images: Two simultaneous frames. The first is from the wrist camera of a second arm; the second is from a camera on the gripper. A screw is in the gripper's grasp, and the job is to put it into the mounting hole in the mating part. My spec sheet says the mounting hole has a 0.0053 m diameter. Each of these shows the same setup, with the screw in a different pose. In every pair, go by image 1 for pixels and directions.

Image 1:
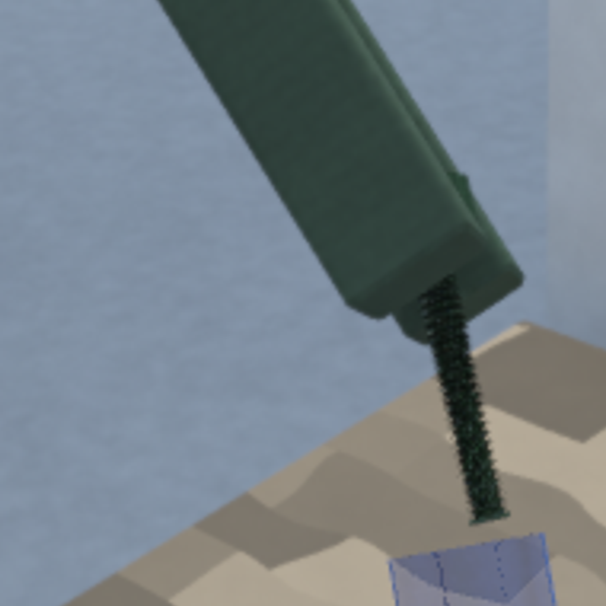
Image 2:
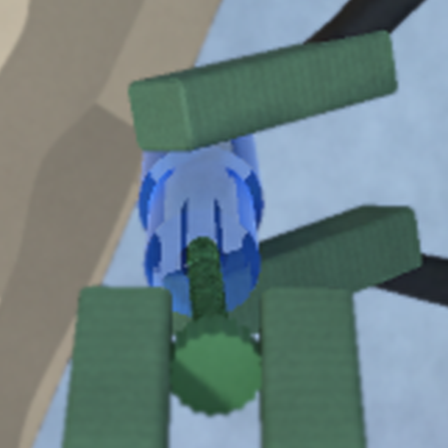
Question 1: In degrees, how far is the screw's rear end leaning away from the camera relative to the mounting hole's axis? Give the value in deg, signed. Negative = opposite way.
-2
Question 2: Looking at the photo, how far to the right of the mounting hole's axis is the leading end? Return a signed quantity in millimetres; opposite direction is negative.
2
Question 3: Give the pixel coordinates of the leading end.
[490, 521]

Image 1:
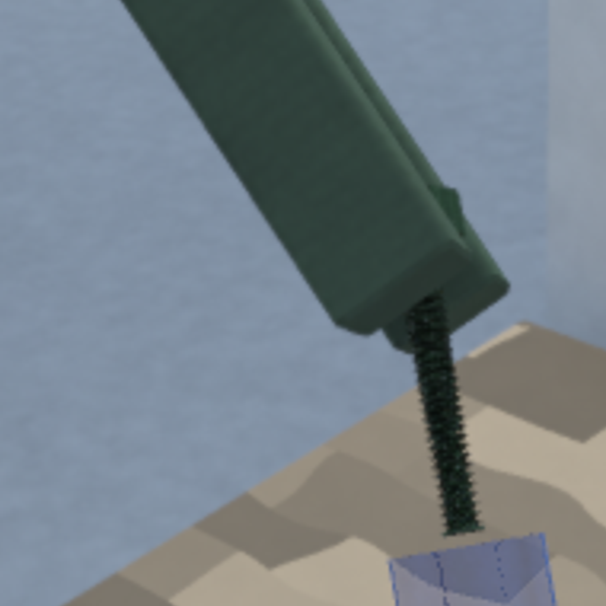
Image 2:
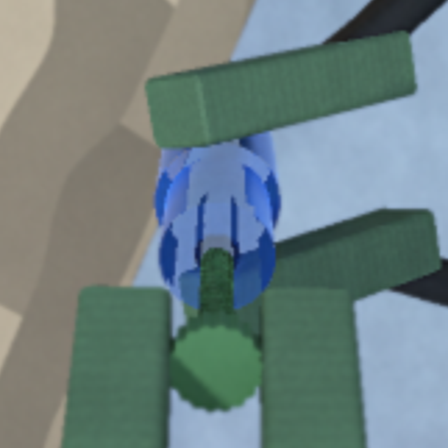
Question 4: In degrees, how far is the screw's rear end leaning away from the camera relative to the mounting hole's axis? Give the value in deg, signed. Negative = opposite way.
0
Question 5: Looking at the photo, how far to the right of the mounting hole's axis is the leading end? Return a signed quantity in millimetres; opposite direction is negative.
0
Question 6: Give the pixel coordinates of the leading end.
[463, 533]

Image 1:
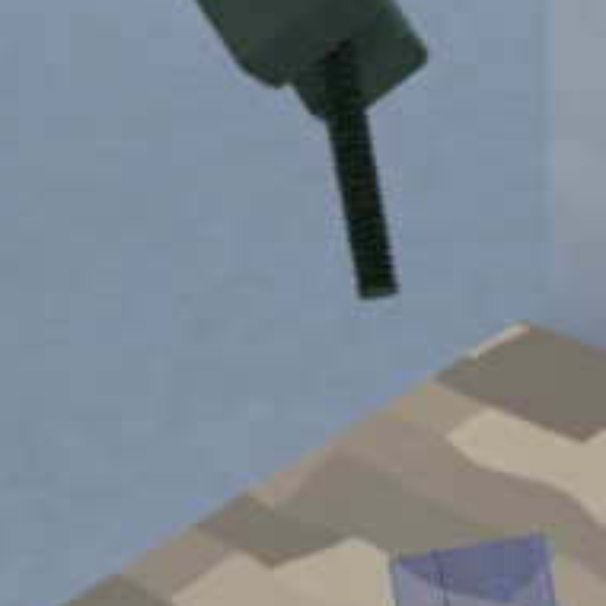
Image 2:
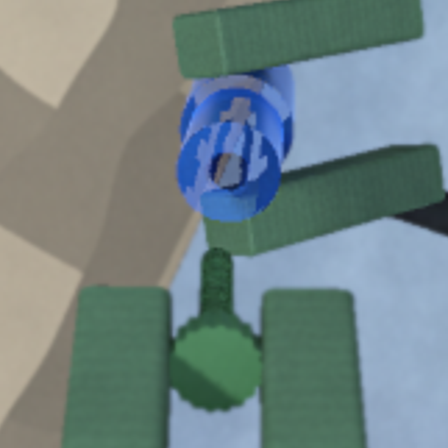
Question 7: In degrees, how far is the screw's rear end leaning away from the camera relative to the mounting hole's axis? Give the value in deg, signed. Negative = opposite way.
-4
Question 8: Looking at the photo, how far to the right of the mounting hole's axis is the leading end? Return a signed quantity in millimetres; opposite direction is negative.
-4
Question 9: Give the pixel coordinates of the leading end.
[379, 296]

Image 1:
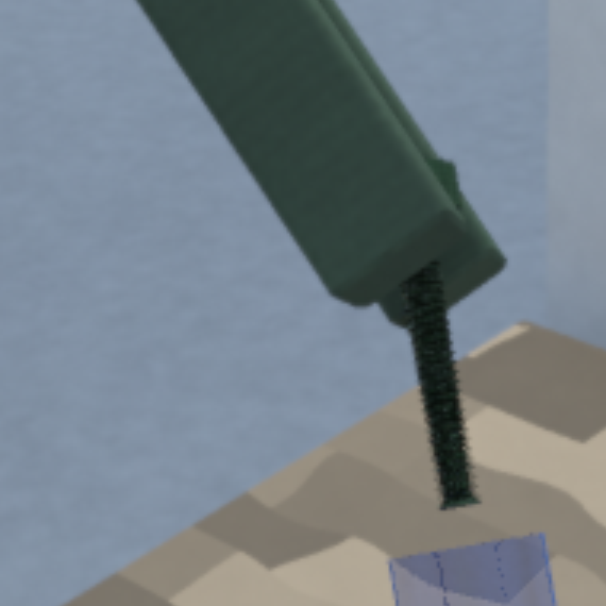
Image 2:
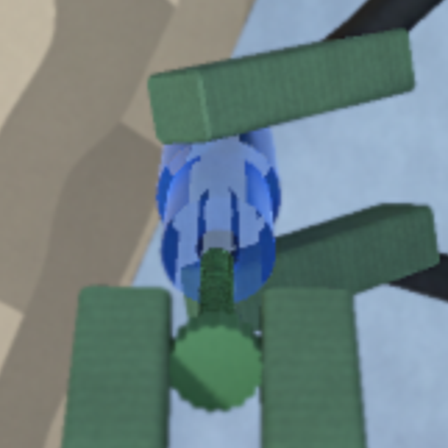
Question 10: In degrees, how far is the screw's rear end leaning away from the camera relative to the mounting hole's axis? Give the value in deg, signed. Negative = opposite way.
0
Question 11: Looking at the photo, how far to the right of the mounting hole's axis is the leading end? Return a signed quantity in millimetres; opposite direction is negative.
0
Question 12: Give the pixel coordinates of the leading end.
[460, 506]

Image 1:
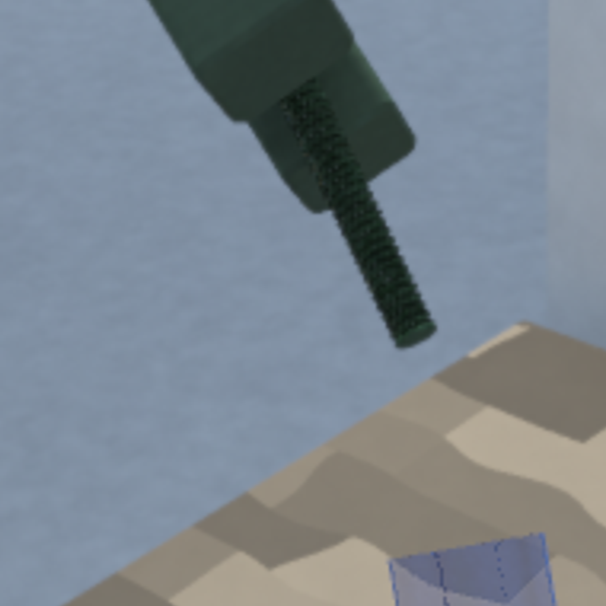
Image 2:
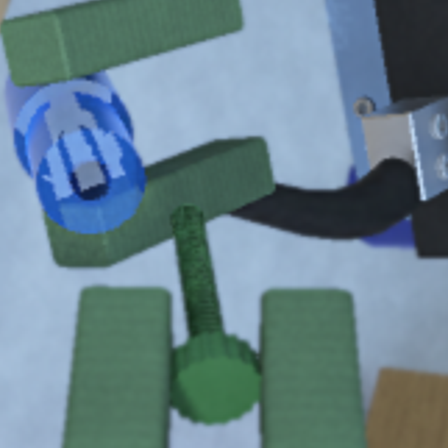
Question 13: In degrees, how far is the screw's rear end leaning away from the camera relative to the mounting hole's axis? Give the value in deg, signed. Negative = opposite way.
8
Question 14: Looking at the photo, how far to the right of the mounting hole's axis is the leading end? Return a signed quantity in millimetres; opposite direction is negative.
-1
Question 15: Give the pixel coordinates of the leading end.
[417, 338]
